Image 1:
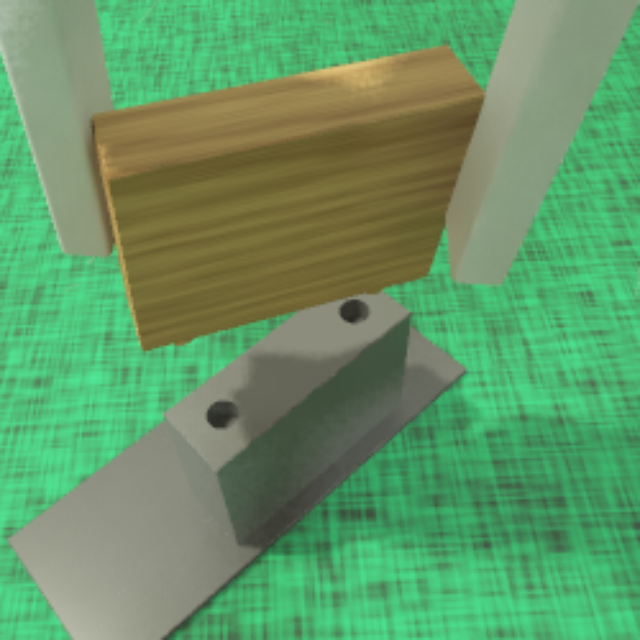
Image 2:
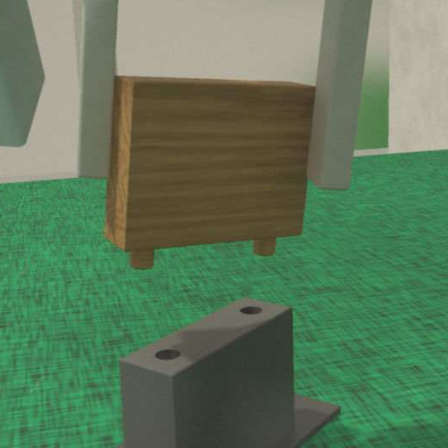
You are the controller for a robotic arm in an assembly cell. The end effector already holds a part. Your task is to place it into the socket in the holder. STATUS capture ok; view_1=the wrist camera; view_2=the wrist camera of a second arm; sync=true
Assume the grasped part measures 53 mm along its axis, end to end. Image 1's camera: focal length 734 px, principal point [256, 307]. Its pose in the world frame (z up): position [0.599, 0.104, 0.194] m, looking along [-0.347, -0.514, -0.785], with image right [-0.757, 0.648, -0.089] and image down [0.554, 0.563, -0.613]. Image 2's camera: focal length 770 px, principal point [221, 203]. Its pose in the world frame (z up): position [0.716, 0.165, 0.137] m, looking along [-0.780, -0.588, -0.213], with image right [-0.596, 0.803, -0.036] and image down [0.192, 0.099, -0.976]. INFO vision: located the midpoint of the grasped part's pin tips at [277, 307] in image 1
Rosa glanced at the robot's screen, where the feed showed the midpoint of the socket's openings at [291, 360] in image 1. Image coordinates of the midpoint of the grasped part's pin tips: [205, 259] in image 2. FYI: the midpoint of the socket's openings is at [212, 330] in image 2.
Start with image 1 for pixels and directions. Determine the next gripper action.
Tilt the part's tail end 6 degrees left and 3 degrees farther from the camera, pivoting on its lower end. Twist it 22 degrees counterclockwise, as seen from its tail end. Move the part 1.9 mm right and 2.1 mm farther from the camera. Then push it straight in.
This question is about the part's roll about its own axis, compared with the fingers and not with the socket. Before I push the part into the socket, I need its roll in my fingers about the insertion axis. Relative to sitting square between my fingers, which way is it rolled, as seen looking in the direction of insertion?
Counterclockwise
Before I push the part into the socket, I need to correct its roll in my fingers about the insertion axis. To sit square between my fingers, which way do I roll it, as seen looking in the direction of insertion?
Clockwise
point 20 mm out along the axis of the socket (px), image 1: [286, 309]
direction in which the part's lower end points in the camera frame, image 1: [-0.02, 0.58, 0.82]
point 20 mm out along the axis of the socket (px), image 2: [209, 269]
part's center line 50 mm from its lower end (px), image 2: [218, 92]
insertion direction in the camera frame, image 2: [0.04, 0.98, 0.21]
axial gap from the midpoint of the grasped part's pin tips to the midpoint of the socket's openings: 23.8 mm
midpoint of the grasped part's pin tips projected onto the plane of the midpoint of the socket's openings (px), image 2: [208, 334]
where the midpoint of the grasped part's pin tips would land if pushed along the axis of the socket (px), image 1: [284, 368]
